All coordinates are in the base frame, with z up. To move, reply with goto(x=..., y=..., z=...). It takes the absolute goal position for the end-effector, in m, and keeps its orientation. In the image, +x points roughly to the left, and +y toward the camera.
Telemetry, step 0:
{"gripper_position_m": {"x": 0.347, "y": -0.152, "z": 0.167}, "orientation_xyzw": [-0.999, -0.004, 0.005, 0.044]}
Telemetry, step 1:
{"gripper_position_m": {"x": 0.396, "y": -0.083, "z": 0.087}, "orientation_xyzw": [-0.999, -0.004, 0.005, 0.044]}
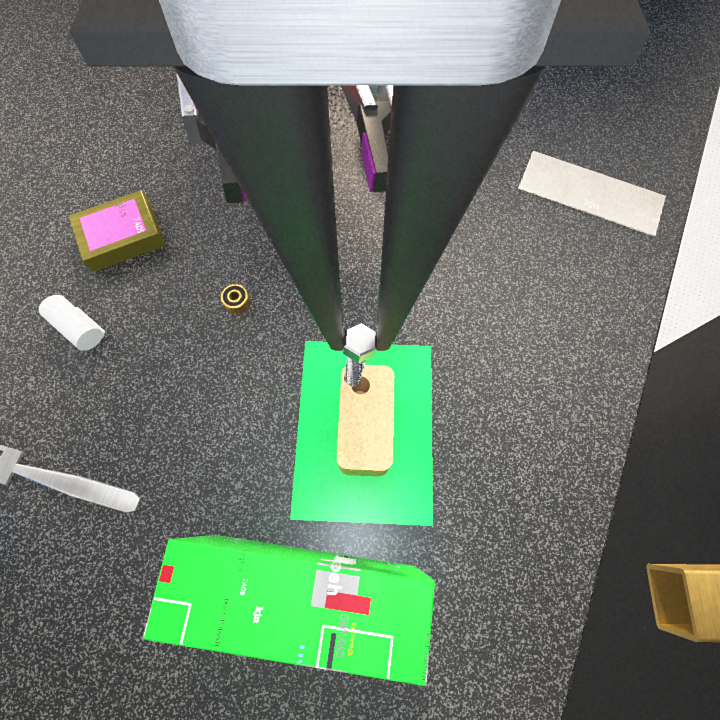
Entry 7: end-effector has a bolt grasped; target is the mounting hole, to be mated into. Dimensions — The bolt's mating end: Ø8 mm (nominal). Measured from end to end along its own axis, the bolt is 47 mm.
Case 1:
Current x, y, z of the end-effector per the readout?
{"x": 0.396, "y": -0.083, "z": 0.087}
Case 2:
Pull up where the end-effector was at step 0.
{"x": 0.347, "y": -0.152, "z": 0.167}
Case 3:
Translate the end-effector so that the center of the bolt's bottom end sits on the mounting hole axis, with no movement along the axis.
goto(x=0.392, y=-0.082, z=0.087)
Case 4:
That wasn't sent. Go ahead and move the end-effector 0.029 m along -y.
goto(x=0.396, y=-0.112, z=0.087)
